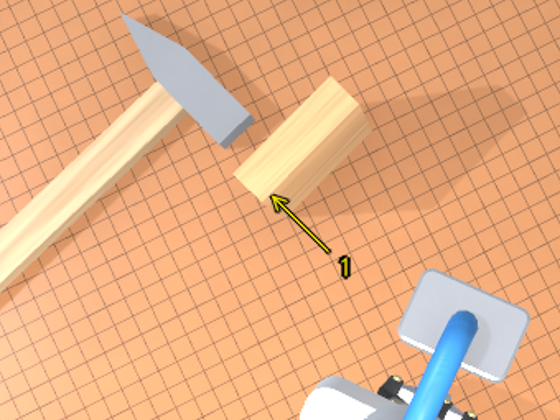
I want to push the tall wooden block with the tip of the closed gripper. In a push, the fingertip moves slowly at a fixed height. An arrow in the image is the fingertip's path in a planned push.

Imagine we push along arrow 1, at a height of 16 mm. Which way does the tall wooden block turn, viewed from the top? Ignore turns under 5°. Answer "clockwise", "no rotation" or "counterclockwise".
clockwise
